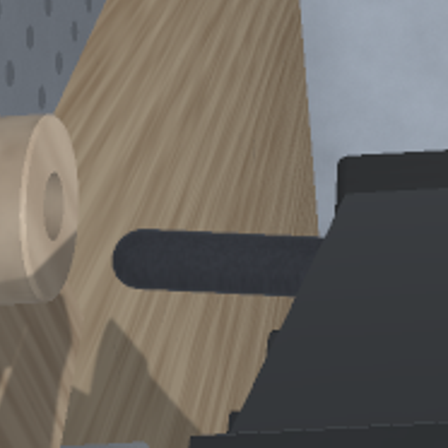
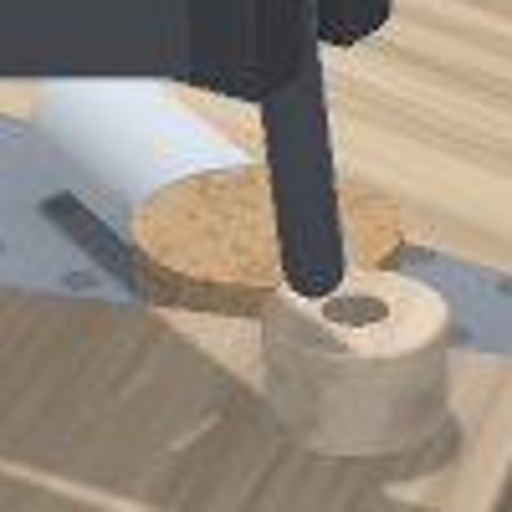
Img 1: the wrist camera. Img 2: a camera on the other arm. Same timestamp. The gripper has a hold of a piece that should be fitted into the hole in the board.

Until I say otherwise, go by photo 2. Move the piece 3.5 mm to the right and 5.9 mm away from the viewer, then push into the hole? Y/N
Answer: No. Swing the piece's tail end 6° to the right, pivoting on its tip. Then make that move, and guide it straight in.
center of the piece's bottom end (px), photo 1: (113, 257)
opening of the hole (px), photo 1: (53, 206)
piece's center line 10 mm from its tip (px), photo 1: (212, 262)
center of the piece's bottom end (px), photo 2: (317, 294)
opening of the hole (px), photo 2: (355, 310)
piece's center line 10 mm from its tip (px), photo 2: (304, 193)
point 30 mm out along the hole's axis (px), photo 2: (354, 3)
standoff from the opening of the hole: 4.7 mm
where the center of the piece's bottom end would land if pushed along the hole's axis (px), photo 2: (318, 340)
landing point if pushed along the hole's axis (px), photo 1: (66, 259)
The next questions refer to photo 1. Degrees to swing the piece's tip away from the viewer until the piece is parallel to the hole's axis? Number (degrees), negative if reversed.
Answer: -2
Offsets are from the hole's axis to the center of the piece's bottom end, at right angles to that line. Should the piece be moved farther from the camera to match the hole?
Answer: No
